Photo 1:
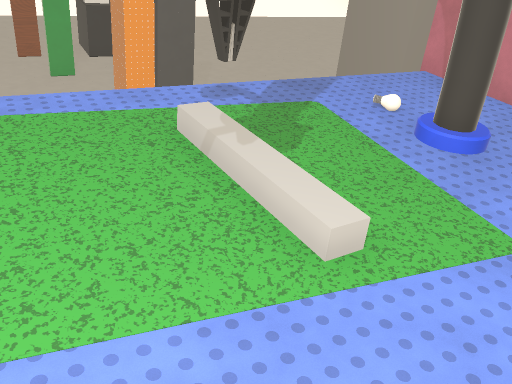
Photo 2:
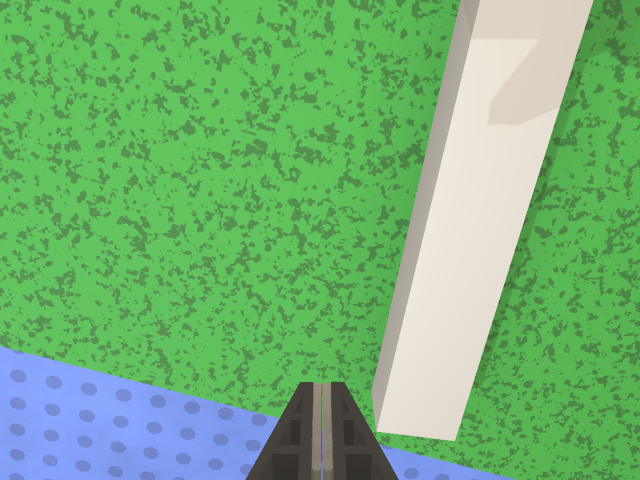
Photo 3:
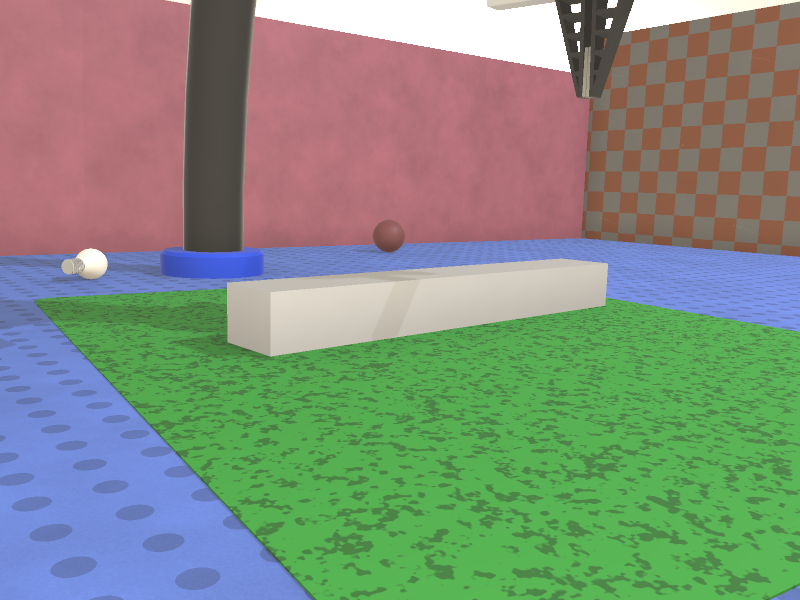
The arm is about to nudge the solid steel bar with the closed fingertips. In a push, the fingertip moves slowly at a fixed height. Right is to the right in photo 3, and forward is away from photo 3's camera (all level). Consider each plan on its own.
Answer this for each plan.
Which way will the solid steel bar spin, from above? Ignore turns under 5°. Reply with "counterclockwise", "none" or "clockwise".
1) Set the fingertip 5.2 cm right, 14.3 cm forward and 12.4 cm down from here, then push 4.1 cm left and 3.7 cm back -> none
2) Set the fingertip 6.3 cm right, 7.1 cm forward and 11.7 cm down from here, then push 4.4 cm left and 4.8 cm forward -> counterclockwise
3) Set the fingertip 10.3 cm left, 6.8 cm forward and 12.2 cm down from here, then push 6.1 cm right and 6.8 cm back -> clockwise
